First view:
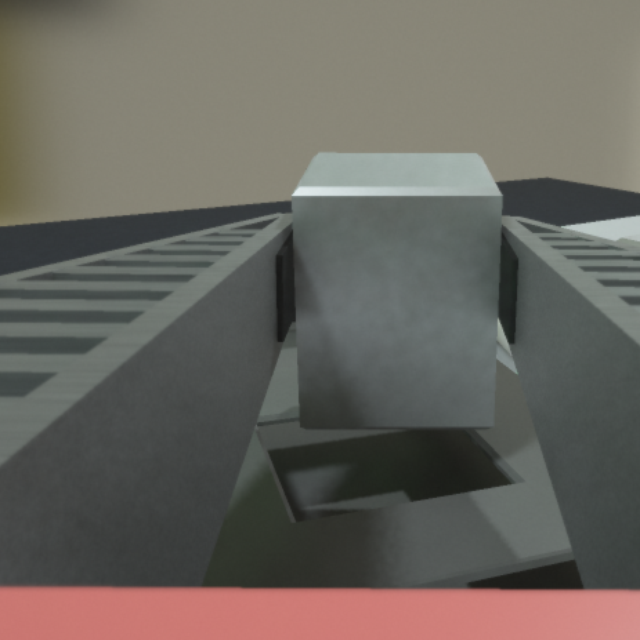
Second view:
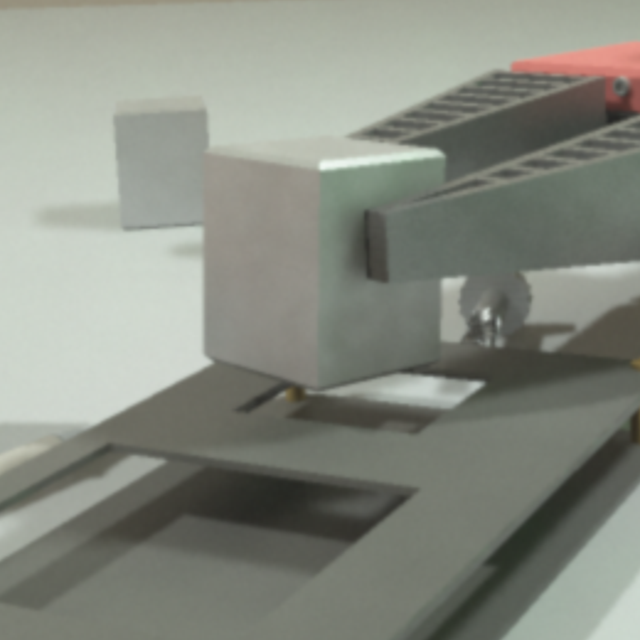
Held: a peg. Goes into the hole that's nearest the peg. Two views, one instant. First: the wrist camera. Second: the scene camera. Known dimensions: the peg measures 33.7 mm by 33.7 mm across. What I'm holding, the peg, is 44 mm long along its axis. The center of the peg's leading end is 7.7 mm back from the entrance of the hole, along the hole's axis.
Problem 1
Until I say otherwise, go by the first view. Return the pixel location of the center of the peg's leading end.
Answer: [397, 389]
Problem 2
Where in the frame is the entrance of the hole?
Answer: [377, 447]
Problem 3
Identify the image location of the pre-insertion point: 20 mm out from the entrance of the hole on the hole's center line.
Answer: [377, 344]
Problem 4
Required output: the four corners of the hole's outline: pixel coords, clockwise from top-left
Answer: [255, 418], [435, 395], [518, 480], [296, 518]
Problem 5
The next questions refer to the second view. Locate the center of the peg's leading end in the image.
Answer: [321, 363]
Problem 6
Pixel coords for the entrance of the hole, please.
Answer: [367, 392]
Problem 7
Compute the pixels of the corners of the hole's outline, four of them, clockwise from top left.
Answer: [238, 410], [327, 358], [490, 375], [413, 432]
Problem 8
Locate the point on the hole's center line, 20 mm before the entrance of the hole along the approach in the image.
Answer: [363, 297]
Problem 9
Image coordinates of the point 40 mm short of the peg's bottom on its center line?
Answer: [323, 166]
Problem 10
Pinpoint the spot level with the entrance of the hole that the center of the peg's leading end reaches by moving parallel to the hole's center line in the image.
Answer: [323, 399]
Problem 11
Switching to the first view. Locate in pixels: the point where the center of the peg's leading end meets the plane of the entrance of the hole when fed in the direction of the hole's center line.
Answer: [396, 426]
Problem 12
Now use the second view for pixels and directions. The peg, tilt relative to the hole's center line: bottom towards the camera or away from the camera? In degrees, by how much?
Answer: towards, 2.3 degrees
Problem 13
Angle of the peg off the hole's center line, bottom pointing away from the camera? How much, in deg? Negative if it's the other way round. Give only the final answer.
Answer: -2.3
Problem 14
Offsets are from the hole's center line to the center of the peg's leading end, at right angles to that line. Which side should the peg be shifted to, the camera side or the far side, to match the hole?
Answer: The far side, 4 mm.
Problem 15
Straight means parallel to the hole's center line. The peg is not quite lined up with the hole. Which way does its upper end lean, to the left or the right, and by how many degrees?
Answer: To the right, 3.3°
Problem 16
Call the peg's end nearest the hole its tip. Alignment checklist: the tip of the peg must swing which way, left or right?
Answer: right
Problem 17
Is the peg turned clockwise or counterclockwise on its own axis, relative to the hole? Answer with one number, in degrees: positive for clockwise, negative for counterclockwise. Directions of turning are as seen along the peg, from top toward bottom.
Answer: 19.1
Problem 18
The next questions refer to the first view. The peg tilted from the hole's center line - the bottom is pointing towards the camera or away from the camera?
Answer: away
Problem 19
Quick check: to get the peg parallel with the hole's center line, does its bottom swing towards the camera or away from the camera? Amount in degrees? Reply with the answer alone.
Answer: towards, 4.0 degrees
